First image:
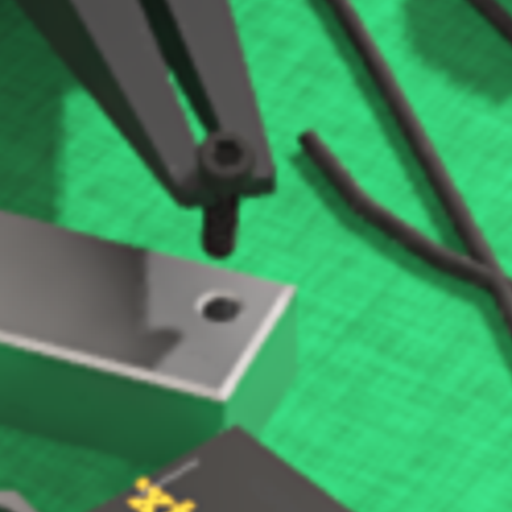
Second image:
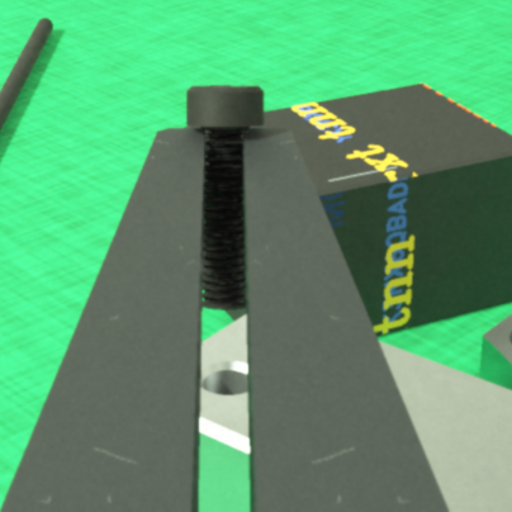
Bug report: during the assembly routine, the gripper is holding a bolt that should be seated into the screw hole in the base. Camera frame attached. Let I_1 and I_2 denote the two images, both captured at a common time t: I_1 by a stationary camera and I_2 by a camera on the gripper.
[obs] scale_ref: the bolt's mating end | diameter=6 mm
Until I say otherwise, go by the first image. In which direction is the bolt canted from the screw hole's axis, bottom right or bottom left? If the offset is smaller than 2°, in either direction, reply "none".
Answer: Left
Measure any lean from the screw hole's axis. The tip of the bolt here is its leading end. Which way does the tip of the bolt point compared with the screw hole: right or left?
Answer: Left
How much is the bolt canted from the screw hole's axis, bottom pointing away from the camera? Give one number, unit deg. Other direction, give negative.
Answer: 19
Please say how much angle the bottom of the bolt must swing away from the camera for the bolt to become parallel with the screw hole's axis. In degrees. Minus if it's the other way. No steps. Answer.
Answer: -19
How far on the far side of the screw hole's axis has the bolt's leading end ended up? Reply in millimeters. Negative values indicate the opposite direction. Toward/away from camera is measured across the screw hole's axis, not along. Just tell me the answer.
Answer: 1.9
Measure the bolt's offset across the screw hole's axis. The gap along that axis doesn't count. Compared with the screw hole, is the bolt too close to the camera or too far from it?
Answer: Too far
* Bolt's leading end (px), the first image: (218, 245)
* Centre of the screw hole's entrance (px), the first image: (220, 306)
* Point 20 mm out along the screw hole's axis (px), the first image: (216, 209)
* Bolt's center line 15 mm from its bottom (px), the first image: (223, 194)
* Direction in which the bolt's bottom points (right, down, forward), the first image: [-0.14, 0.40, 0.91]
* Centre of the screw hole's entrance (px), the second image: (228, 378)
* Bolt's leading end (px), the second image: (224, 306)
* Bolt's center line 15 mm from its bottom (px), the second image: (225, 182)
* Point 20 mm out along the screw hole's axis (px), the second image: (228, 233)
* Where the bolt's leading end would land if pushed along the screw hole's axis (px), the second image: (224, 386)
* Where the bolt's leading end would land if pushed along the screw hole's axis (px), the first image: (220, 298)
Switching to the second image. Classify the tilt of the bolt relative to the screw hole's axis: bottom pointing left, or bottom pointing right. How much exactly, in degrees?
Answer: 0°
